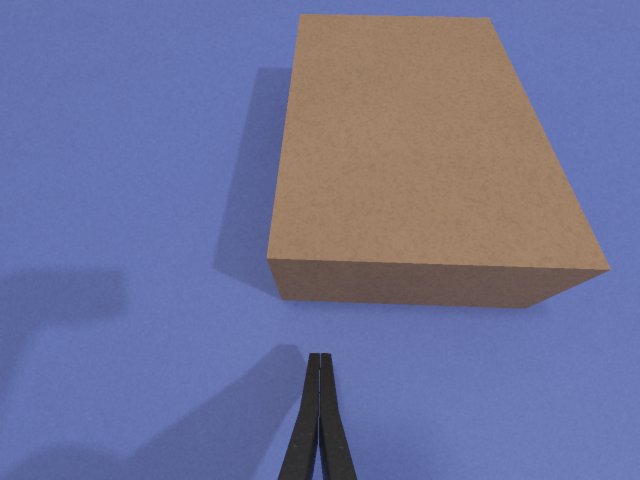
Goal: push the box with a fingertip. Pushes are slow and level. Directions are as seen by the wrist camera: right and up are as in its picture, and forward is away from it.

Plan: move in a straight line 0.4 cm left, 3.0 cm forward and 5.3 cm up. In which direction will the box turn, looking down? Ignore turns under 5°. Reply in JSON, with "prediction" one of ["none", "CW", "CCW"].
{"prediction": "CW"}

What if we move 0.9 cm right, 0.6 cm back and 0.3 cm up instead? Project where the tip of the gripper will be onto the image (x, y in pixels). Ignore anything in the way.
[342, 369]
